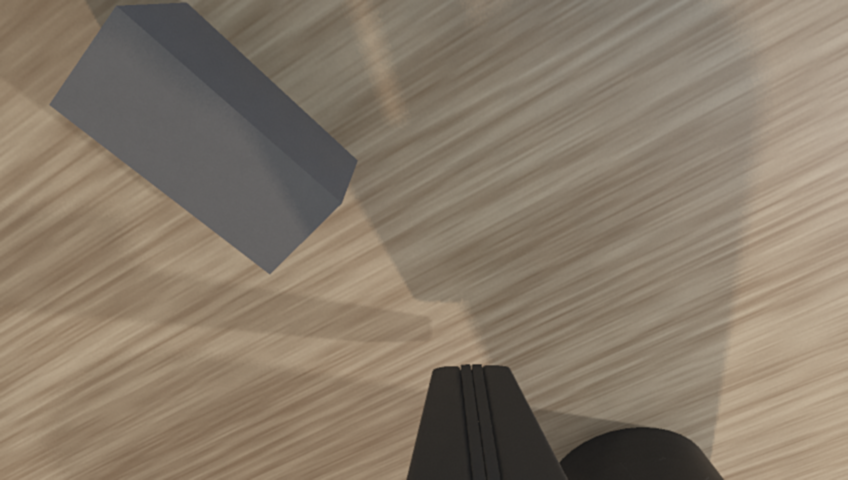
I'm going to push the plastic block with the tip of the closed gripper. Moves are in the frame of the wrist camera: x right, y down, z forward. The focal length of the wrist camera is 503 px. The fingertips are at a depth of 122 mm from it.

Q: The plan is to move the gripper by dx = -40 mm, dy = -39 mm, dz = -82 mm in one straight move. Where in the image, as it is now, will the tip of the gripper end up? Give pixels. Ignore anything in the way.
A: [61, 160]

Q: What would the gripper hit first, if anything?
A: Nothing
